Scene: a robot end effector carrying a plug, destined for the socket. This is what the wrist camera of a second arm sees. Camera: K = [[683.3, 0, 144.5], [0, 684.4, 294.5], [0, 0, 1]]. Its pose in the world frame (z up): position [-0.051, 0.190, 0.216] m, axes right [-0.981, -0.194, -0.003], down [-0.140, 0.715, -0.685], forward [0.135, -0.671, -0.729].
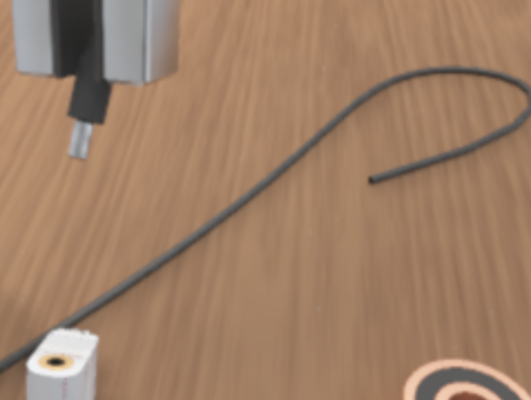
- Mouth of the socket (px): (55, 362)
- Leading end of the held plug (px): (76, 159)
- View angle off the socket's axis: 63 deg
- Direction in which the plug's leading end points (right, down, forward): [-0.24, 0.96, 0.16]
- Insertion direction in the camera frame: [-0.08, 0.93, 0.36]
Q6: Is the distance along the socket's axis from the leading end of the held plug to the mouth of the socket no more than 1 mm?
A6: No
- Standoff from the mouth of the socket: 64.3 mm
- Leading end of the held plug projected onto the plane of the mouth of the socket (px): (67, 364)
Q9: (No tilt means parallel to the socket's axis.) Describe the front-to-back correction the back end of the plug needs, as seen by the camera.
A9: Leaning toward the camera
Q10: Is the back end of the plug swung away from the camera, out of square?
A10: Yes
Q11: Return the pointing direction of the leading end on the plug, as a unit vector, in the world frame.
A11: [0.12, 0.63, -0.77]
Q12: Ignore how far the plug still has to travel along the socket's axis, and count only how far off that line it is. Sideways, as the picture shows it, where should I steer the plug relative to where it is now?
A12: Further left
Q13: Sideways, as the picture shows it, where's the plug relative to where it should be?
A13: Too far right
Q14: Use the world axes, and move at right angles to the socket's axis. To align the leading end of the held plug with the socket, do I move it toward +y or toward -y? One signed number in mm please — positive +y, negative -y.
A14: -0.6
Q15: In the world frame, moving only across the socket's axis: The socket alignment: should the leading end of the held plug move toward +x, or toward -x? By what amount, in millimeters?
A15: +x, 3.8 mm
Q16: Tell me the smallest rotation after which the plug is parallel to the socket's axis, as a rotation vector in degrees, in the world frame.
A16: [-13, 6, 3]
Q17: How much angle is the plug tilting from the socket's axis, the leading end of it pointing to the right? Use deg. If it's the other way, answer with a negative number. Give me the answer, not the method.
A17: -10
